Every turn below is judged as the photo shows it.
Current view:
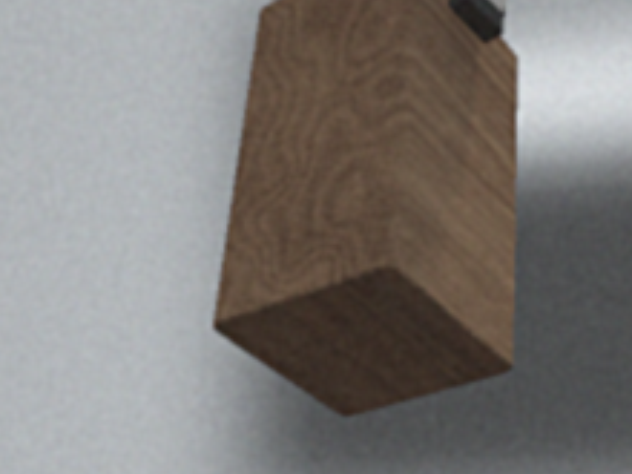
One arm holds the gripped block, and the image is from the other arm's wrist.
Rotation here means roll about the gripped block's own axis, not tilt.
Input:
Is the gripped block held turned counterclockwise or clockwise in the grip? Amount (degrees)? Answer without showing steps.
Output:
Clockwise, 4.2°
